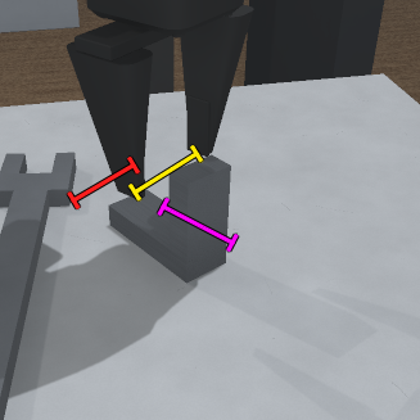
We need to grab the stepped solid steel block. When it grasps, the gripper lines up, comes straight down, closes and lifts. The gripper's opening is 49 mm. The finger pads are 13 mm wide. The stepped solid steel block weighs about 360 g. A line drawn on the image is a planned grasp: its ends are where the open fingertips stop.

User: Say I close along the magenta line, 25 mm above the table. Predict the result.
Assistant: It's held firmly, and lifts cleanly.
